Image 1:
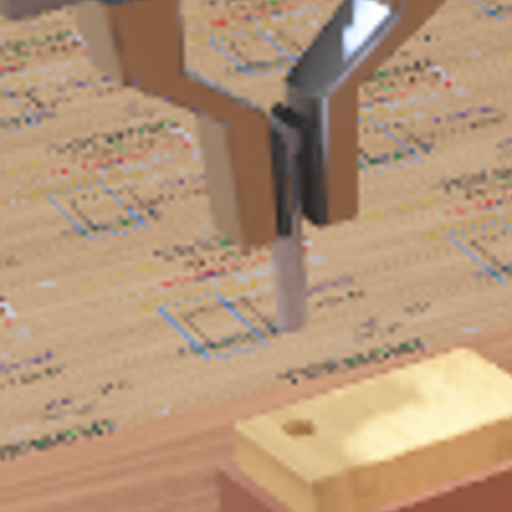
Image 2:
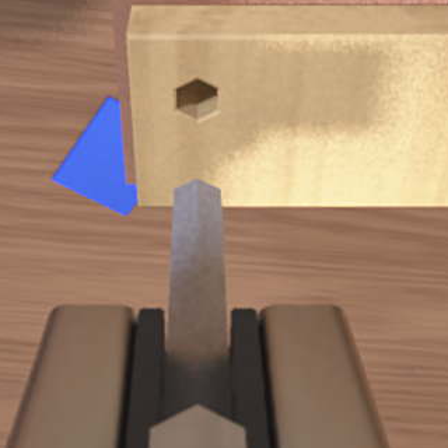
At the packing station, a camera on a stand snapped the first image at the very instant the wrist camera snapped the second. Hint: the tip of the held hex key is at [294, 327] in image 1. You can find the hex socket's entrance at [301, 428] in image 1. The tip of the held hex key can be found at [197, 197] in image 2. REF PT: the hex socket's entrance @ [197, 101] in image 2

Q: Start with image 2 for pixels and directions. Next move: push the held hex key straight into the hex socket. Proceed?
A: Yes. It's lined up and straight, so slide it straight in.
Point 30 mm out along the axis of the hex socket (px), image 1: [290, 282]
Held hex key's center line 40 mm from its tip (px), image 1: [278, 126]
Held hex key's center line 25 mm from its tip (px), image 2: [197, 395]
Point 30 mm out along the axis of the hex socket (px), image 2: [197, 256]
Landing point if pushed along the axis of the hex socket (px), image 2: [197, 100]
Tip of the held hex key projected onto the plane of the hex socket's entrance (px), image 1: [301, 427]
